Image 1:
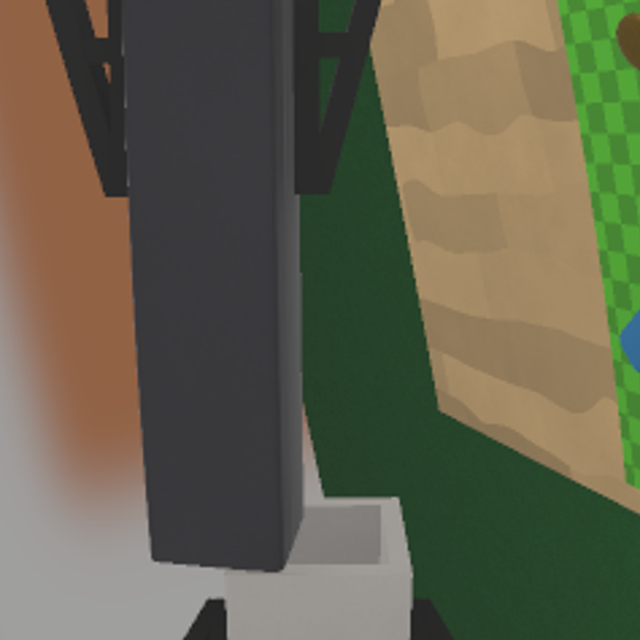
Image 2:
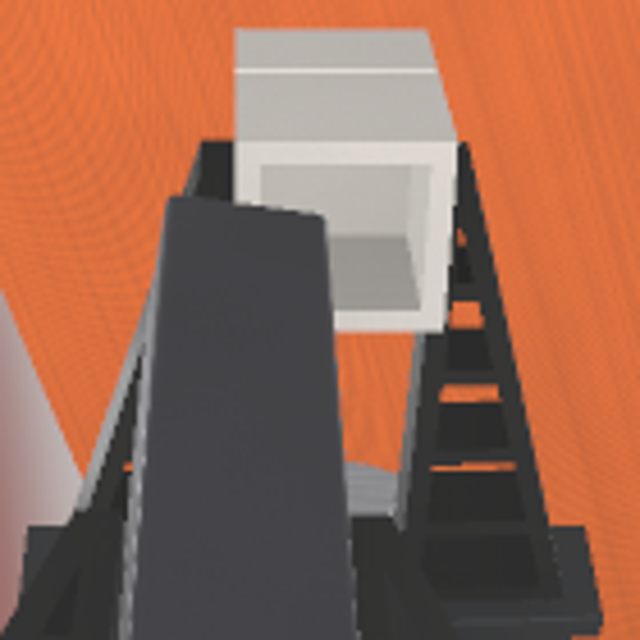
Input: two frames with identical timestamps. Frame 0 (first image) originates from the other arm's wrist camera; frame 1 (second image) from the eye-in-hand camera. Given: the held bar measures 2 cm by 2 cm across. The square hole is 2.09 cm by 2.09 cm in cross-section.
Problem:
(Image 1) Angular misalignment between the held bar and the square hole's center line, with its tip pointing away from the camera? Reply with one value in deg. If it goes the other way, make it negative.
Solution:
1
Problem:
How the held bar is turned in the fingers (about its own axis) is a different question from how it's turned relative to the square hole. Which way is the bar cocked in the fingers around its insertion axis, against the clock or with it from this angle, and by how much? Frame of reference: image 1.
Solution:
With the clock, 9°
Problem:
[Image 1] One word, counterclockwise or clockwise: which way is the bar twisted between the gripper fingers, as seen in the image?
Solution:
clockwise
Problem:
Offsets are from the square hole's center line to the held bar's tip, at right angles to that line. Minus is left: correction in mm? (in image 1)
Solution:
13.7 mm
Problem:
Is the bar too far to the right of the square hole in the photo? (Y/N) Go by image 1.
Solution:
N
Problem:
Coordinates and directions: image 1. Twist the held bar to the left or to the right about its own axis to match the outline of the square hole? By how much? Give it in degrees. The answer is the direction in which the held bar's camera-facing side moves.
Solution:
9° right
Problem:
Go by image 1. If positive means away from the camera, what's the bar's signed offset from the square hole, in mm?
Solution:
-3.4 mm
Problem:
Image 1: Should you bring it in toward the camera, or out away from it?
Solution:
Out away from it
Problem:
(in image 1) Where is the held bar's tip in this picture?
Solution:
(230, 535)
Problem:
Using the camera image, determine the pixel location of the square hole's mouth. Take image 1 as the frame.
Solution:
(318, 533)
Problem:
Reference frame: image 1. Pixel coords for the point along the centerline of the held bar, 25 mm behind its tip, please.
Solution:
(223, 383)
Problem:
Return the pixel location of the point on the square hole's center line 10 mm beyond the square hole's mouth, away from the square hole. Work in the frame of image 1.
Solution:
(318, 475)
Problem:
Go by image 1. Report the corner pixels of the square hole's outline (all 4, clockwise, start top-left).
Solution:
(255, 505), (381, 505), (389, 564), (247, 564)
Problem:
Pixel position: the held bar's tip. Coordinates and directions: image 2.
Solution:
(235, 272)
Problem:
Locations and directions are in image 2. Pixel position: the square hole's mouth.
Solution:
(343, 239)
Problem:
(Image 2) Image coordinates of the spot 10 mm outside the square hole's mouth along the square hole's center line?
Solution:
(348, 279)
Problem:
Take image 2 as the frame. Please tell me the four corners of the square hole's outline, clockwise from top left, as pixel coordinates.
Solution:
(261, 164), (431, 165), (421, 310), (258, 309)
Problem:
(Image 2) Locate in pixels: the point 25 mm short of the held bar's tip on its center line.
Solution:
(233, 388)
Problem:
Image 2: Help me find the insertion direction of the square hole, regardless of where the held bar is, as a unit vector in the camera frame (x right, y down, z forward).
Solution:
[0.00, -0.33, 0.94]
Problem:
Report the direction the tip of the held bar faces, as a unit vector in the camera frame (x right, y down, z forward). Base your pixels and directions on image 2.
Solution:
[0.01, -0.35, 0.94]
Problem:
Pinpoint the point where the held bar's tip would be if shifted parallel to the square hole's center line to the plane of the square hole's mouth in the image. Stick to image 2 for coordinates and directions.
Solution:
(235, 266)
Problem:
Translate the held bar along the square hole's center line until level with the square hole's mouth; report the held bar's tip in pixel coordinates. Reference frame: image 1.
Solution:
(230, 544)
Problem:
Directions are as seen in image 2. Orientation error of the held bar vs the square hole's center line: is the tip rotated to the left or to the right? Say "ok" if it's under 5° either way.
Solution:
ok
